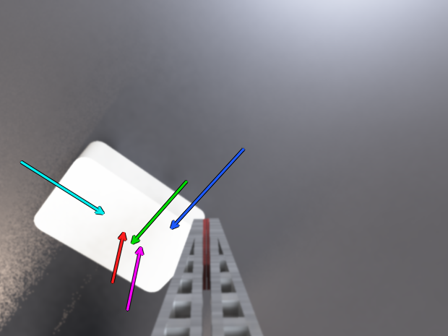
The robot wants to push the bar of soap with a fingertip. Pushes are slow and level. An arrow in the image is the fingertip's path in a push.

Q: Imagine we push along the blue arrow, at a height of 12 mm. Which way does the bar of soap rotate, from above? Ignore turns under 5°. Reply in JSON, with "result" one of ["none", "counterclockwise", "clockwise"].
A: {"result": "clockwise"}
